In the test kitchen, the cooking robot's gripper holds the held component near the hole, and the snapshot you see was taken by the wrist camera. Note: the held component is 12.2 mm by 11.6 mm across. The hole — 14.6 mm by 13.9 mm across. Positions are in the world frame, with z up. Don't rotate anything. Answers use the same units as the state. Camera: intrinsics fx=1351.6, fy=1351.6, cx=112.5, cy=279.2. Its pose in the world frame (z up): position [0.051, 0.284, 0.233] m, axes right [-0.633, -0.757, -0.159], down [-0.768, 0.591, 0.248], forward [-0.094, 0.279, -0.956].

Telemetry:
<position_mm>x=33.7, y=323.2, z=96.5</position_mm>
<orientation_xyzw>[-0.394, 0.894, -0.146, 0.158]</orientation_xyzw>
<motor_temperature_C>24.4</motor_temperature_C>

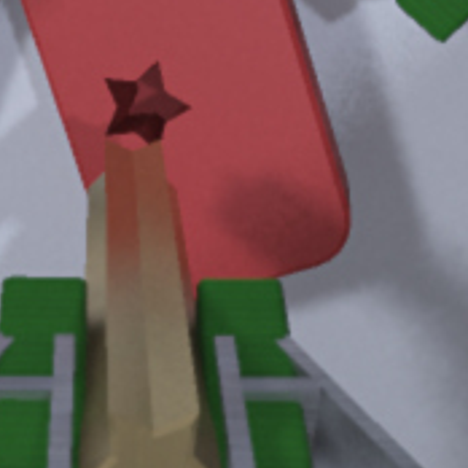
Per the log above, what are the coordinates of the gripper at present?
x=33.7, y=323.2, z=96.5
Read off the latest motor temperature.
24.4 C
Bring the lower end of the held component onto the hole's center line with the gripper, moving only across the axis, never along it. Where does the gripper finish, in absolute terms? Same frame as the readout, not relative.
x=39.6, y=321.0, z=96.5
